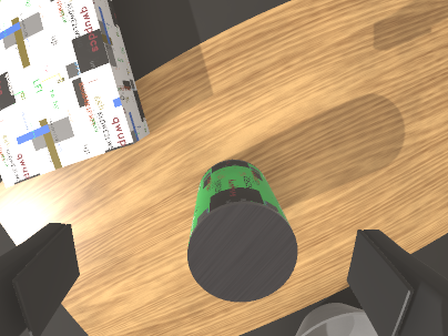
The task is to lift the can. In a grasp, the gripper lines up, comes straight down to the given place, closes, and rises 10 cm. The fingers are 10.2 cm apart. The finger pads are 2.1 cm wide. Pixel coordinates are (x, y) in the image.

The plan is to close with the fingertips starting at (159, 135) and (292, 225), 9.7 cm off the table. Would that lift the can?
No.
